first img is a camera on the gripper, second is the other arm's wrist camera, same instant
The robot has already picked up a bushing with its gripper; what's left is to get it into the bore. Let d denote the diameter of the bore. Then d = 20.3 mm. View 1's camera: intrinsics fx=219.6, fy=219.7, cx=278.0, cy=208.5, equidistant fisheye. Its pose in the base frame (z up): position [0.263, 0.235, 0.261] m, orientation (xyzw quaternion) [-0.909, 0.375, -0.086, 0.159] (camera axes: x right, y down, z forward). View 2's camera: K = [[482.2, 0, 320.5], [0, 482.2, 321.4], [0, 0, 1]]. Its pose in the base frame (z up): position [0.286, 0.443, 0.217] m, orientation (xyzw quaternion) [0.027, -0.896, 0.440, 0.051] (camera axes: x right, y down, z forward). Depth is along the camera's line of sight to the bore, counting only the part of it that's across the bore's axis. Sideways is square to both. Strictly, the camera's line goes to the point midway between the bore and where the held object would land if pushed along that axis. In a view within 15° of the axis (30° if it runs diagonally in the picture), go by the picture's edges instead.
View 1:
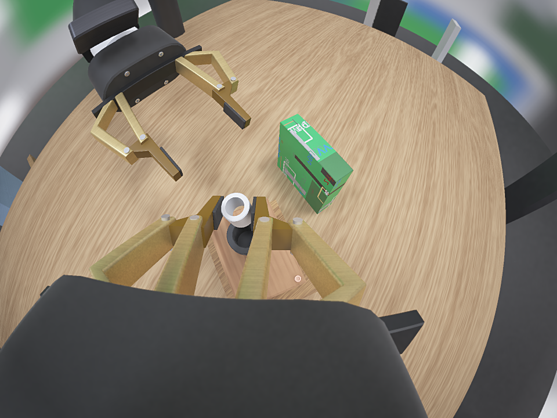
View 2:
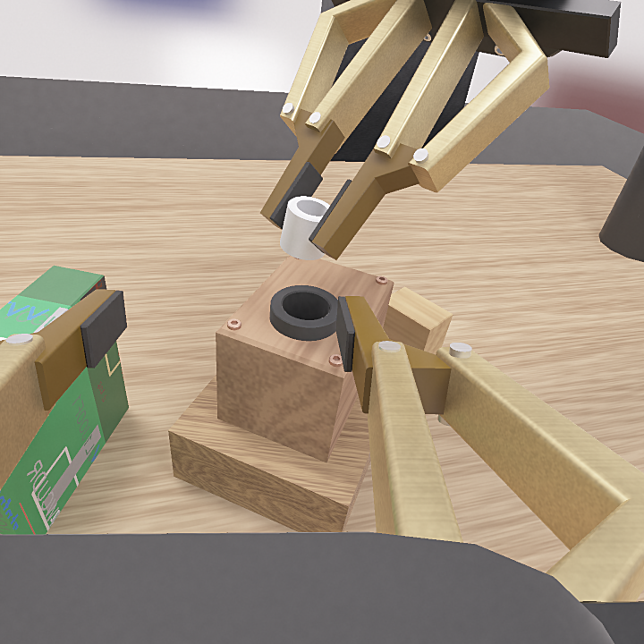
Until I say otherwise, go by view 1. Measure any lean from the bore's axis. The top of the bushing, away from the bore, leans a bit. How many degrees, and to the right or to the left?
7° to the left
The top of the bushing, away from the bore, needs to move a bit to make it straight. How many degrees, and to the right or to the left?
7° to the right
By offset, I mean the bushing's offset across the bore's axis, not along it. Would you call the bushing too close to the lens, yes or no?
No
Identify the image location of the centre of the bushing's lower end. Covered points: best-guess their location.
(241, 214)
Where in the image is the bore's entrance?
(245, 234)
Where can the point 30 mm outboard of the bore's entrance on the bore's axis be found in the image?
(240, 222)
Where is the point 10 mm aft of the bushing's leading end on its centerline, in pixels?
(237, 209)
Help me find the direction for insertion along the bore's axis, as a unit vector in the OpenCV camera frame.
[-0.04, 0.35, 0.93]
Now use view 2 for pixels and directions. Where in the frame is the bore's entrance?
(306, 304)
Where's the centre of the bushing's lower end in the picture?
(302, 246)
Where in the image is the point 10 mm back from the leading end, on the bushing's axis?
(308, 223)
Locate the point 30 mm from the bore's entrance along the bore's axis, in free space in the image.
(313, 241)
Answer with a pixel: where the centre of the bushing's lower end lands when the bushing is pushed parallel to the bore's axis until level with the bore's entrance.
(296, 309)
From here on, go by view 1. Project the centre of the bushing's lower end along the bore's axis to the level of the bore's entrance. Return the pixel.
(246, 227)
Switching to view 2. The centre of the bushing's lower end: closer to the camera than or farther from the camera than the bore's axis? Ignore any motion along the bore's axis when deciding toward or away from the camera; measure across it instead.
Closer
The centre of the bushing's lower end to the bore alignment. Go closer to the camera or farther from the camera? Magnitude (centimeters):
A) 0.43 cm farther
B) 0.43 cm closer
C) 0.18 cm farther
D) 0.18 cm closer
A
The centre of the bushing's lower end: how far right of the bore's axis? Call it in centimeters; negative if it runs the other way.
-0.41
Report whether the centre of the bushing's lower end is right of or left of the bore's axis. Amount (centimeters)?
0.41 cm left
